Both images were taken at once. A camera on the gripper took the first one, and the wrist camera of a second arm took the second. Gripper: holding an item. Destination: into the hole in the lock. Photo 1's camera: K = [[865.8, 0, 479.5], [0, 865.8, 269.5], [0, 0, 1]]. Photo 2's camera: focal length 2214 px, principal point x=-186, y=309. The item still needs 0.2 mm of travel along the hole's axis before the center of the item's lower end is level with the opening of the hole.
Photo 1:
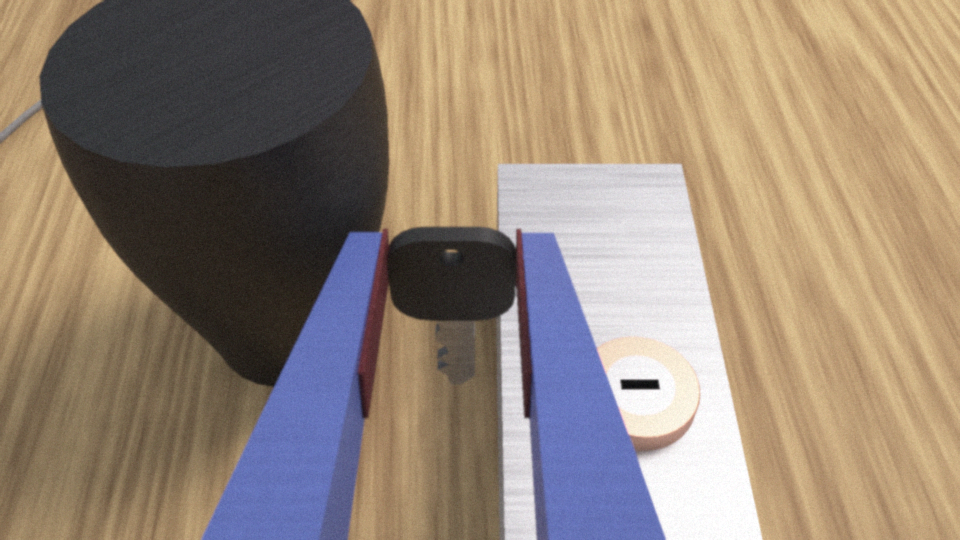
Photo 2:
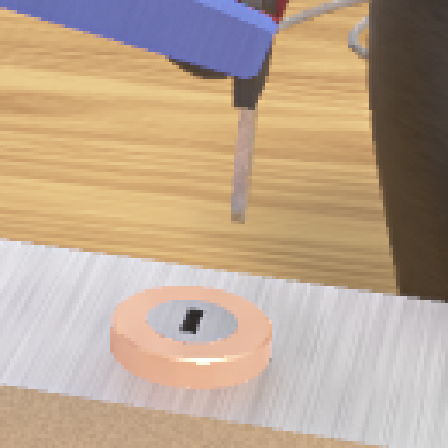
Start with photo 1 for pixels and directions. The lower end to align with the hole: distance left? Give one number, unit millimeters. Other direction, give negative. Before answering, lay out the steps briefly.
Lower end at x=456, y=379, hole at x=640, y=384
Gap along the axis ≈ 0.2 mm
Pushed straight in, it lands at x=456, y=380
Its miss has a component of 182.8 px left
Scale that way ≈ 5.33 px/mm
Offset = 182.8 / 5.33 = 34.3 mm
=> -34.3
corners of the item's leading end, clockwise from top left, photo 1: x=451, y=375, x=462, y=375, x=462, y=384, x=450, y=384
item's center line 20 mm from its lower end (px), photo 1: x=454, y=316
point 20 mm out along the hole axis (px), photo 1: x=656, y=321
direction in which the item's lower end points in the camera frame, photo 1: [0.00, 0.64, 0.77]
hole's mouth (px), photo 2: x=192, y=321
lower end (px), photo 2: x=238, y=220
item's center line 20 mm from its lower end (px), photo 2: x=249, y=101
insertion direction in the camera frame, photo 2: [0.01, 0.88, 0.47]
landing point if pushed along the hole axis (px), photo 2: x=238, y=220
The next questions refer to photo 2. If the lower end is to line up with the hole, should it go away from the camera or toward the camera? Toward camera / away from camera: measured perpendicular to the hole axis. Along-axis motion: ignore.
toward
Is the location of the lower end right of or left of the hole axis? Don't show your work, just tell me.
right
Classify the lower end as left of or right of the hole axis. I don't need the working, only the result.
right
